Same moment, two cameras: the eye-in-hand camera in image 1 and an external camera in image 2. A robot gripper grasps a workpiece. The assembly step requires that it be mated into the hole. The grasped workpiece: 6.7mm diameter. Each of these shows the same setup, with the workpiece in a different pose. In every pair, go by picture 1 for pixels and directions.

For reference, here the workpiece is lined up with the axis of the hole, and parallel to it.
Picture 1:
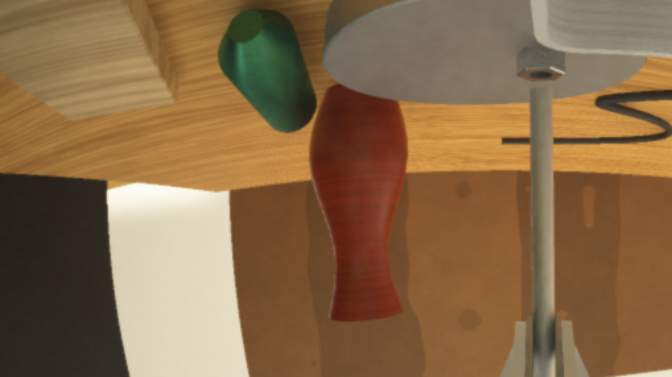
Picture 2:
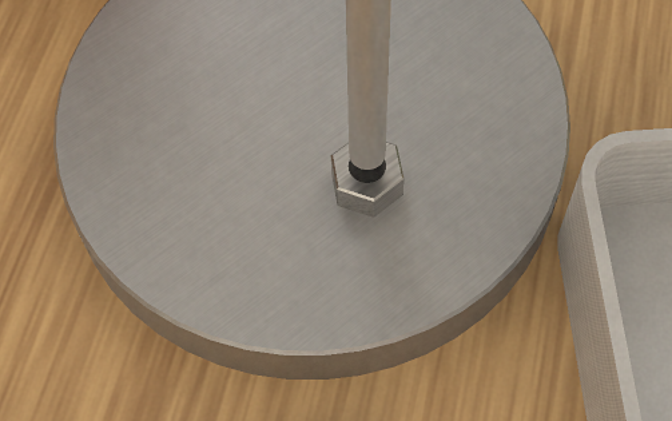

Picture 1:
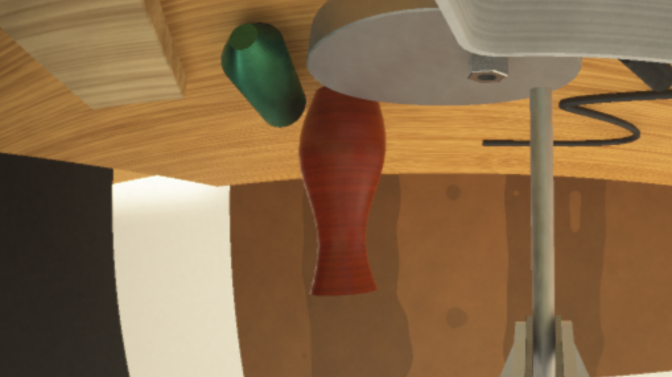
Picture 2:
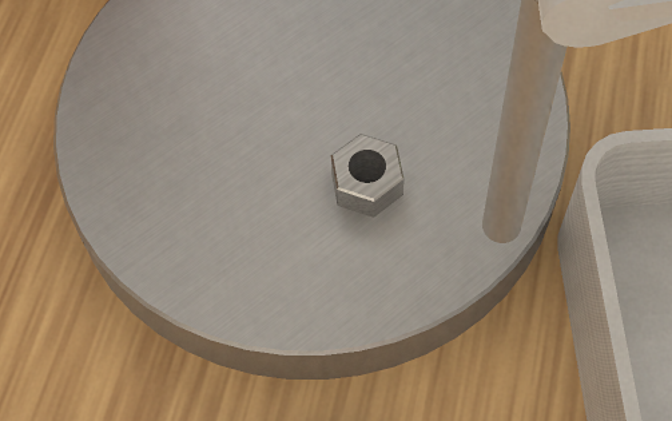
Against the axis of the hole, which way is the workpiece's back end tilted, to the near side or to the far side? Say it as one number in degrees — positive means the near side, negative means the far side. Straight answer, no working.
-1
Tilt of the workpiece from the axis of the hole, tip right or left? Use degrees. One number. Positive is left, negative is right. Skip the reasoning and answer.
2
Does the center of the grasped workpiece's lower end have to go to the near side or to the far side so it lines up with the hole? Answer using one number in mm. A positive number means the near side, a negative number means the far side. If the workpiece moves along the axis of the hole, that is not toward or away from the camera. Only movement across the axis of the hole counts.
-23.4
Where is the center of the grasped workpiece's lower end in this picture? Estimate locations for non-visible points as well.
(540, 90)
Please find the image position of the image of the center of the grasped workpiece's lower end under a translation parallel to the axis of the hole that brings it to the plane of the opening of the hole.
(541, 53)

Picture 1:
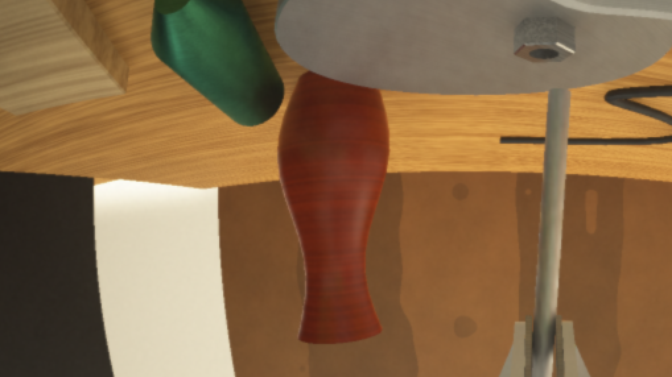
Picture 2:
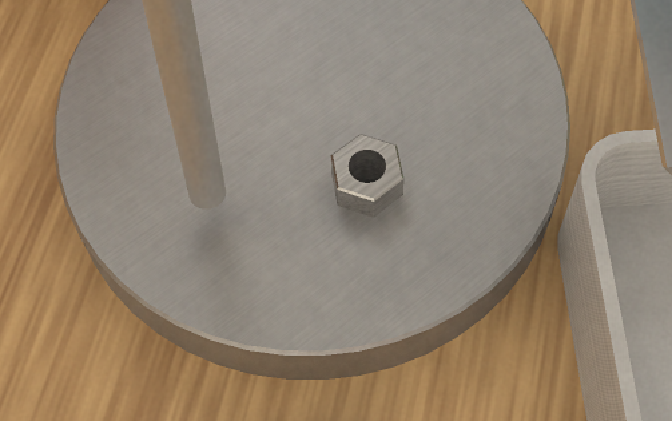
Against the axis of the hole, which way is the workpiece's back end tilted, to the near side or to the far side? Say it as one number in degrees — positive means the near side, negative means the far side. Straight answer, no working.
1
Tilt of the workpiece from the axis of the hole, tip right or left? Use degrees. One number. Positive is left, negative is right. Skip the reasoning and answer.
-3
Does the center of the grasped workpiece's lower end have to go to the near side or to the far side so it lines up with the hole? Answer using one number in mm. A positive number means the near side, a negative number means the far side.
29.4
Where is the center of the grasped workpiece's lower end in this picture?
(559, 91)
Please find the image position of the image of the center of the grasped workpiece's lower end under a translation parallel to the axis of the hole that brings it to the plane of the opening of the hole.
(559, 88)

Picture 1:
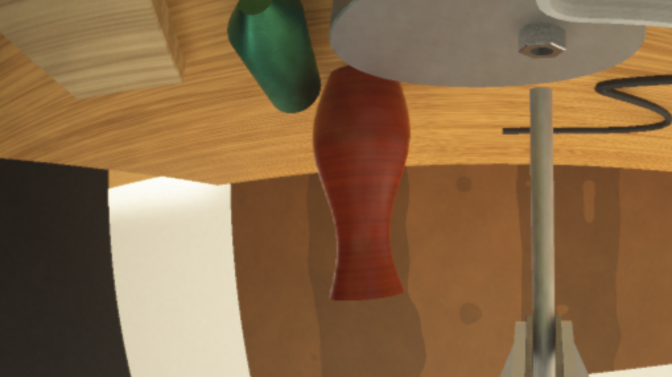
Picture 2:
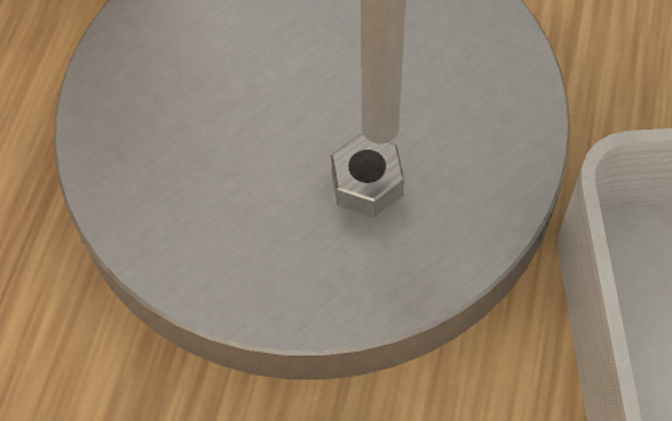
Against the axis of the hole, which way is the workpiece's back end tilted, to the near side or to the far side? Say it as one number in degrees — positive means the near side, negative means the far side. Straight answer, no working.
0
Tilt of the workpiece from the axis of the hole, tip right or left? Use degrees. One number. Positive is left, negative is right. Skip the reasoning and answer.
0
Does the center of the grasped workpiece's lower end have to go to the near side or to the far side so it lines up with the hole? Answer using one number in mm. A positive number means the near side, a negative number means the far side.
-2.3
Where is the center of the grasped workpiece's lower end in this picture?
(540, 90)
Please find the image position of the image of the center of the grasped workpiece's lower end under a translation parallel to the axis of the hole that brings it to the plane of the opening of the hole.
(540, 48)

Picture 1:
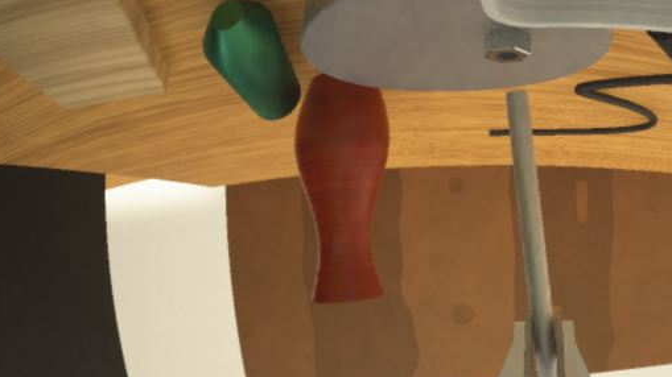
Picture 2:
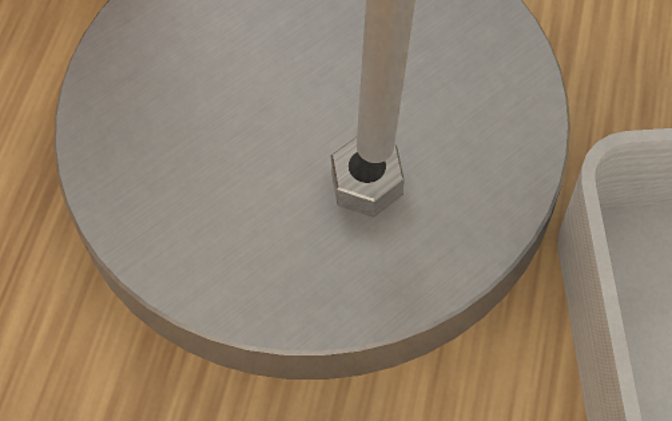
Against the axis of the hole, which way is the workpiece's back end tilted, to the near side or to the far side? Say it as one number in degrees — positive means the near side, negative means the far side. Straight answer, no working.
2
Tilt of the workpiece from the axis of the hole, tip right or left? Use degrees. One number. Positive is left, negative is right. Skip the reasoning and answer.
6
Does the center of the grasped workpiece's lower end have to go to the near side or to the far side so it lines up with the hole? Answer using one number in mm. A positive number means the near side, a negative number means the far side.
-1.4
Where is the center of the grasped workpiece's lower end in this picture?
(516, 93)
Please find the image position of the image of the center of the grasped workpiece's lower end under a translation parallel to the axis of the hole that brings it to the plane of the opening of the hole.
(516, 54)
